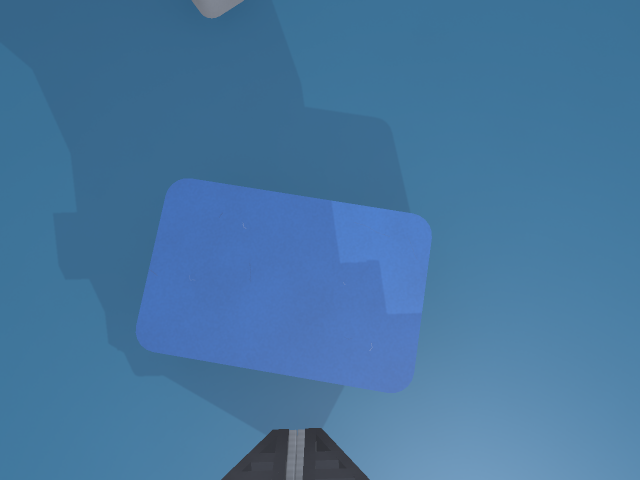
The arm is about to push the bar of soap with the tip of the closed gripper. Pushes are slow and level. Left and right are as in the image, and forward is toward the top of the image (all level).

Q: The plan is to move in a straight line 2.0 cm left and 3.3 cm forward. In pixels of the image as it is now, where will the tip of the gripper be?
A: [232, 329]

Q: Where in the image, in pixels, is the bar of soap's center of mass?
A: [288, 284]

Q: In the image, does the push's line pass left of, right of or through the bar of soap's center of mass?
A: Left of it

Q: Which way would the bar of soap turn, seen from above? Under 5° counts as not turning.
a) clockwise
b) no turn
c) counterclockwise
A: a
